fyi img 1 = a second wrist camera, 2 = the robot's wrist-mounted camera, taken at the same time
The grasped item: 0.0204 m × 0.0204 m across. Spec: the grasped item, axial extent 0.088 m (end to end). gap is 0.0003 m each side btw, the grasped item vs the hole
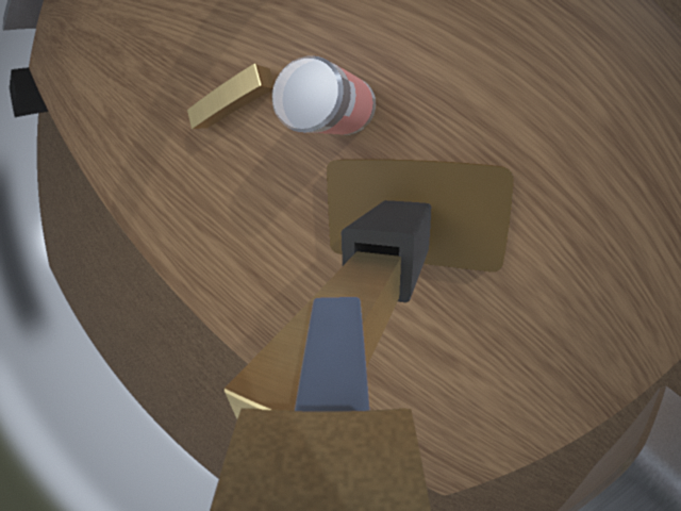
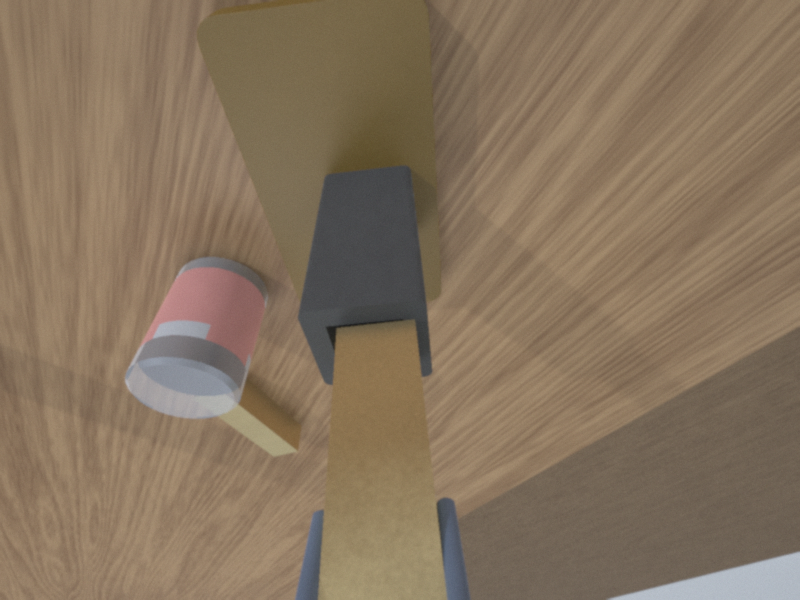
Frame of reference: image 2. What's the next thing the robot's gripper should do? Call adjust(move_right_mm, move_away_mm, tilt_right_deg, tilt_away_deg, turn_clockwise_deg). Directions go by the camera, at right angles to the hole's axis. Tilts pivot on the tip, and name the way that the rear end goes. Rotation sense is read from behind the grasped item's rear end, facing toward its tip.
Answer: adjust(-2.9, 2.1, -1, 0, 0)
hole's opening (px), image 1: (376, 266)
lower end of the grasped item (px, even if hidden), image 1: (378, 274)
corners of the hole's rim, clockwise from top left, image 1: (354, 242), (399, 246), (397, 289), (355, 283)
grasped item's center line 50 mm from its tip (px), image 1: (334, 340)
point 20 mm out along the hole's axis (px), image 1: (362, 285)
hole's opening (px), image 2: (370, 347)
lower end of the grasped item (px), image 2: (381, 346)
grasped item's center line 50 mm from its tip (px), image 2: (387, 552)
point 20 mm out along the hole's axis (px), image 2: (369, 410)
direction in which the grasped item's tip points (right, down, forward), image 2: [-0.06, -0.70, 0.71]
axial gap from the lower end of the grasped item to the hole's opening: 1.5 mm
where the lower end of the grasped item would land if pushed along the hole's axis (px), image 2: (381, 342)
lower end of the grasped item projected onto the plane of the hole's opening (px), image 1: (379, 273)
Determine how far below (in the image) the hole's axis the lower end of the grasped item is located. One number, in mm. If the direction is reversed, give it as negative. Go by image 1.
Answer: +3.1
